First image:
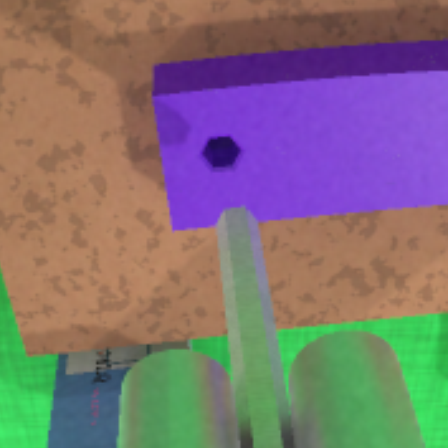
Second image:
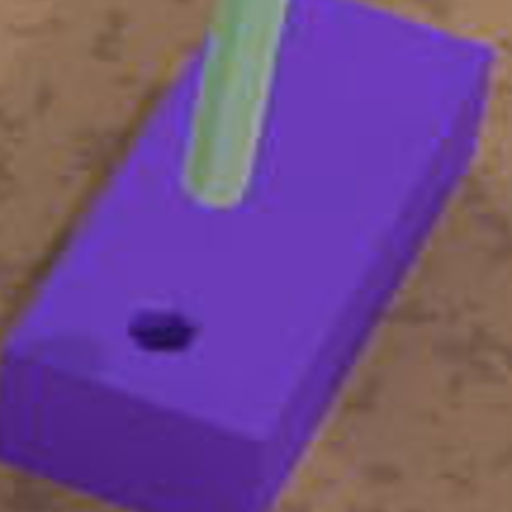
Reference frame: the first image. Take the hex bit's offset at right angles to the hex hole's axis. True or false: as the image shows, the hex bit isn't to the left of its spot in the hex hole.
True

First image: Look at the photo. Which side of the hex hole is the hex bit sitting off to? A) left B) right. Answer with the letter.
B

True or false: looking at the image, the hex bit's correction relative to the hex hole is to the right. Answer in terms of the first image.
False

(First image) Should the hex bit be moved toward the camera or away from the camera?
toward the camera

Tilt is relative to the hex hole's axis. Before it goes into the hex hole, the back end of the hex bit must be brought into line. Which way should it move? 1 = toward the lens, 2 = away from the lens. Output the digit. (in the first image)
1
